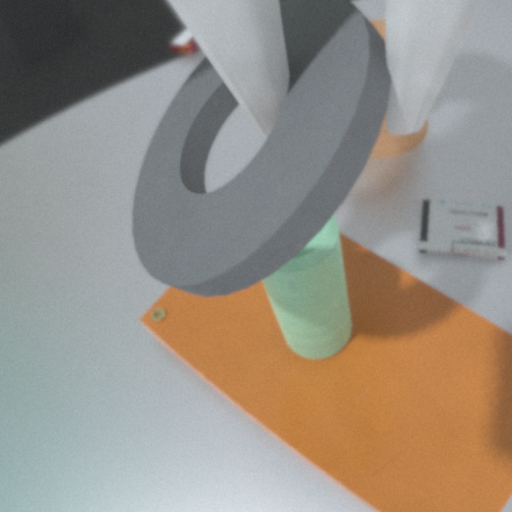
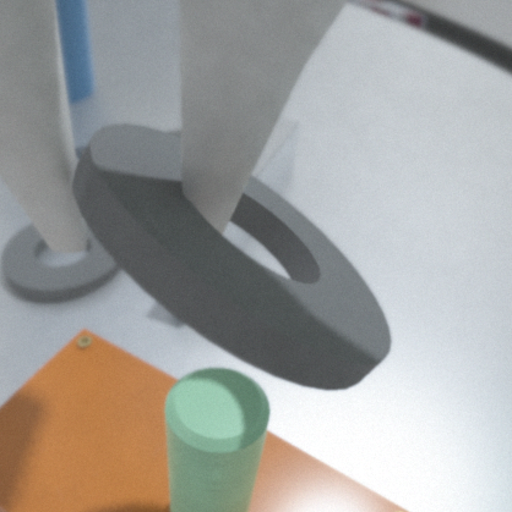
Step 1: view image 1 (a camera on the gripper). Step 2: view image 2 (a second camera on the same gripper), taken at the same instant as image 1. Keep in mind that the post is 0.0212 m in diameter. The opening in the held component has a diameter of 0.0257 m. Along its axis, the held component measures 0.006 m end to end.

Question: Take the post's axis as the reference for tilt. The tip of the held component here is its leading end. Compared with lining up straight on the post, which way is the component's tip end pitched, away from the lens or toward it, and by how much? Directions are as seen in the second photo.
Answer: Toward the lens, 14°

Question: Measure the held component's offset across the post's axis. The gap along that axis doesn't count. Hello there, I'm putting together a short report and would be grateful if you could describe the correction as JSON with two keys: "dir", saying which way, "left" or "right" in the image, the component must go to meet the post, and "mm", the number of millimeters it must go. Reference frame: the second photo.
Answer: {"dir": "left", "mm": 1}

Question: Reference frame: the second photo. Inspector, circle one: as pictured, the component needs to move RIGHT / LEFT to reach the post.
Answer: Left

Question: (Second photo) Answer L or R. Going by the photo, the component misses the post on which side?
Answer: R

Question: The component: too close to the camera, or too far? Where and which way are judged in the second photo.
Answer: Too far

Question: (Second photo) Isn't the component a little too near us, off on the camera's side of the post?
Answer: No

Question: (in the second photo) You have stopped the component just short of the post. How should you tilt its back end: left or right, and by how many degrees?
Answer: Left, 31°
